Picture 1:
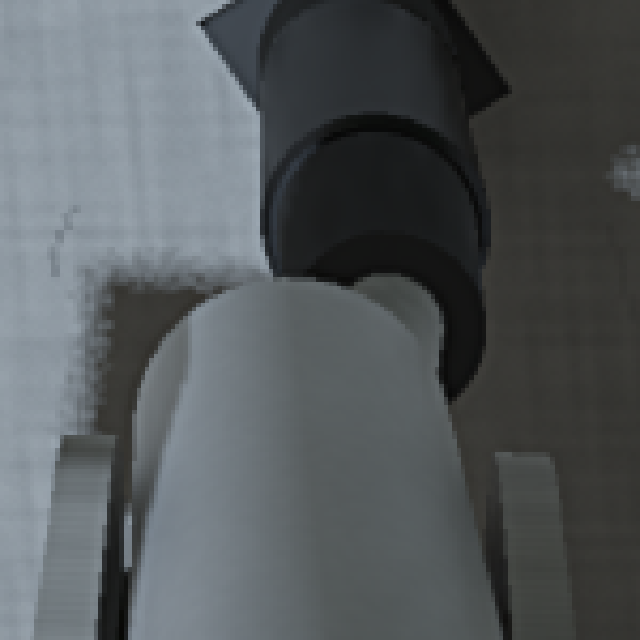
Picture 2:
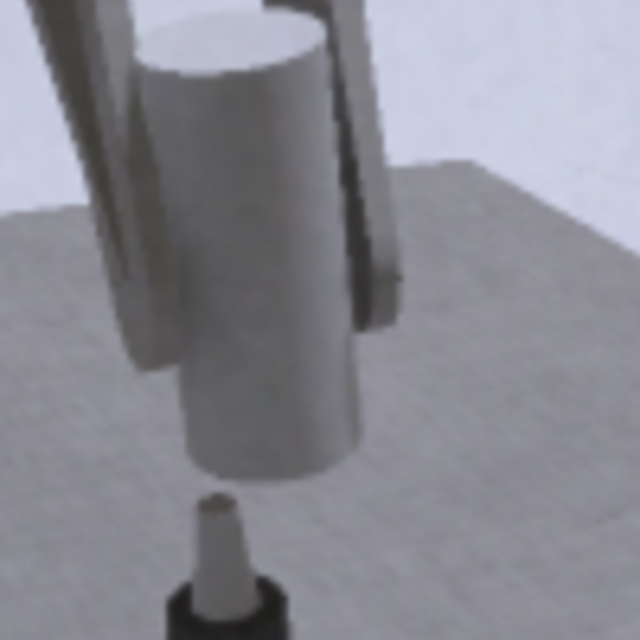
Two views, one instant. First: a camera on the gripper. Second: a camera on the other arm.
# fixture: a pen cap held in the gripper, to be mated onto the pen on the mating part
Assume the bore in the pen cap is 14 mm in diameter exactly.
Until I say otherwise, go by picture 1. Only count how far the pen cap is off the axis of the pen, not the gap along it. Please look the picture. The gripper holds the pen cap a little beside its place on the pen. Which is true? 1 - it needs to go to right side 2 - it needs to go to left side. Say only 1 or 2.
1
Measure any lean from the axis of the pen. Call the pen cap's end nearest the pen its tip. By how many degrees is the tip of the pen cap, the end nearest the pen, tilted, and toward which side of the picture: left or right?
1.9° to the left
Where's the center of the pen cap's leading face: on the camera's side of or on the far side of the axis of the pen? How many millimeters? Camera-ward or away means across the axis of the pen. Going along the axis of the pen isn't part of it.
camera's side, 1.4 mm
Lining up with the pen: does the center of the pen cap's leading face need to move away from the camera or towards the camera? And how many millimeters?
away, 1.4 mm
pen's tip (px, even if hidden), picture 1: (396, 405)
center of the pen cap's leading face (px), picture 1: (291, 428)
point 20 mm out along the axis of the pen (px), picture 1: (419, 591)
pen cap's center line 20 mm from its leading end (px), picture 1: (311, 626)
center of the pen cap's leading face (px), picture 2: (275, 442)
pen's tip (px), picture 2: (216, 503)
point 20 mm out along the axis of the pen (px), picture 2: (198, 302)
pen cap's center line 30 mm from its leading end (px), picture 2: (239, 128)
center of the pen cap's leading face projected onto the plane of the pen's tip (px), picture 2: (279, 495)
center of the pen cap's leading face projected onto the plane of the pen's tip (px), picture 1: (290, 384)
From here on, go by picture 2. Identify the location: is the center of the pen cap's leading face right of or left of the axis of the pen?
right
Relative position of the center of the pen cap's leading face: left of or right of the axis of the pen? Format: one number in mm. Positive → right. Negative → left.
5.7
